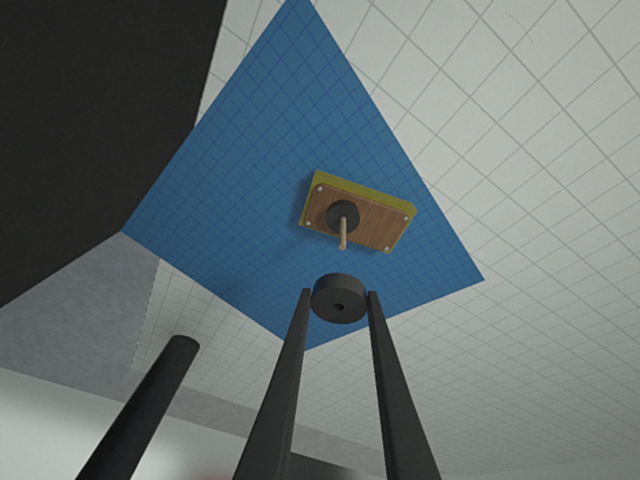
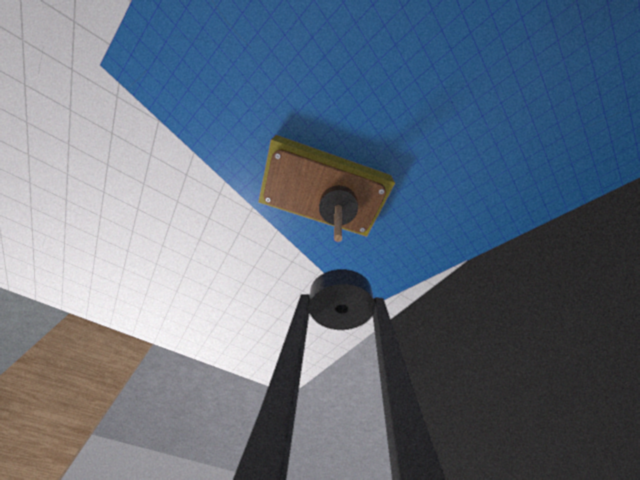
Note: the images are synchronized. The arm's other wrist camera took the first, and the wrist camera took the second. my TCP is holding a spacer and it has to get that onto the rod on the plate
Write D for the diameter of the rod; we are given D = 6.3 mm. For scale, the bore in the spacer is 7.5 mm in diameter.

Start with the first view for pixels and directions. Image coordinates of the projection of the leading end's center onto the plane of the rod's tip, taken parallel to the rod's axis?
x=340, y=245
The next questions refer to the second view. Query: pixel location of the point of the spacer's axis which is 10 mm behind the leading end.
x=341, y=305
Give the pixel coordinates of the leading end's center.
x=340, y=292
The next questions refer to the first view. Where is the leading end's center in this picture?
x=339, y=291
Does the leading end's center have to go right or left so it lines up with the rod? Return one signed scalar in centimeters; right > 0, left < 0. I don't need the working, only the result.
0.18
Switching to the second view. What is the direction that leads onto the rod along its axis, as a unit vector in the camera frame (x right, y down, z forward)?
[0.07, -0.56, 0.83]
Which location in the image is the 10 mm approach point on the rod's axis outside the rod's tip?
x=337, y=245
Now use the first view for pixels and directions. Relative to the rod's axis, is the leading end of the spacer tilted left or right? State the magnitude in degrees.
Right, 3°
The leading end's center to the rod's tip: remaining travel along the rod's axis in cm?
5.36 cm
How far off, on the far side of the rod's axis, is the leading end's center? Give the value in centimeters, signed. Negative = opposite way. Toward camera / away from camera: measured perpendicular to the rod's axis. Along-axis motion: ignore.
-0.23
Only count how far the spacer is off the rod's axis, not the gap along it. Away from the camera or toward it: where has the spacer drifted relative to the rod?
Toward it
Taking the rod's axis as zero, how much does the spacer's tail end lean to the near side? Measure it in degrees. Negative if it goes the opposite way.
-1
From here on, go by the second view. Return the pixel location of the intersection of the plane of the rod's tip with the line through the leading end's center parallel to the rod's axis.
x=340, y=240
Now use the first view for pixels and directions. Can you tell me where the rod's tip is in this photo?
x=342, y=247
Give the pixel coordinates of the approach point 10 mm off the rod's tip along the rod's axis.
x=342, y=254
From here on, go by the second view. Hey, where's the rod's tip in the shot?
x=338, y=238
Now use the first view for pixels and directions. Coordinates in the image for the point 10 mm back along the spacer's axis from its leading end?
x=338, y=303
